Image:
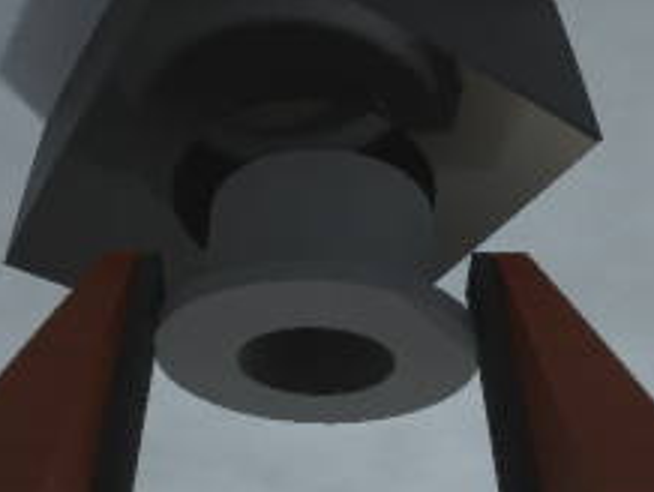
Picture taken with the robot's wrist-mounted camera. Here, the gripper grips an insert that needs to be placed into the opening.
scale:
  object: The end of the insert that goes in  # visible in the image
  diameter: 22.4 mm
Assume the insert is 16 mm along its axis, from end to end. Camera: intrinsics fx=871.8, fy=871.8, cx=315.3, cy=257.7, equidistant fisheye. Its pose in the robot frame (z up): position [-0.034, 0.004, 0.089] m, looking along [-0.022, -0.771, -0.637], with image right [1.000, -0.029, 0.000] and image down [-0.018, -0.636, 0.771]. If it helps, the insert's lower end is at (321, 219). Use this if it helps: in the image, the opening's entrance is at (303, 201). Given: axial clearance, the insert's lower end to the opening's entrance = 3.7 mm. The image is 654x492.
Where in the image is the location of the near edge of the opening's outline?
(303, 99)
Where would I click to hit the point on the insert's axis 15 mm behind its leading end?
(316, 351)
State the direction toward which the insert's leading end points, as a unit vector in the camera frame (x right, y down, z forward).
[0.03, -0.85, 0.53]
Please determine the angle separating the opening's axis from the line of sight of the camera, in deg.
47°
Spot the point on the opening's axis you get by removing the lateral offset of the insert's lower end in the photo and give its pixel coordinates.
(303, 226)
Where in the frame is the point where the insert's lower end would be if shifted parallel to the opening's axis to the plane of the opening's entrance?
(321, 193)
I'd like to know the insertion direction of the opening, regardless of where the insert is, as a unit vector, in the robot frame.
[0.00, 0.00, -1.00]
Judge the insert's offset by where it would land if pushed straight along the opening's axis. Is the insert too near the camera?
Yes
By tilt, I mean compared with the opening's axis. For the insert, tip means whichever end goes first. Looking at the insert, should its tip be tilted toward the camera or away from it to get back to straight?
away
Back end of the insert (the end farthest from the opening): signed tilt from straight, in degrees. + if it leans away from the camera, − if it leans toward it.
7°
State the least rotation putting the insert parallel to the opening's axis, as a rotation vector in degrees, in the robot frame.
[-7, 2, 0]
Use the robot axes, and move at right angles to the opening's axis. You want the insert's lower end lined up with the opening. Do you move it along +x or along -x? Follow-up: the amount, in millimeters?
-x, 1.9 mm
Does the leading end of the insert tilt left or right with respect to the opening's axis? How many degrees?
Right, 2°
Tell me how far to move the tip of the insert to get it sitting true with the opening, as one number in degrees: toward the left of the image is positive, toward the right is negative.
2°
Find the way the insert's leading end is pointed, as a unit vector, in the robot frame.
[0.04, 0.13, -0.99]
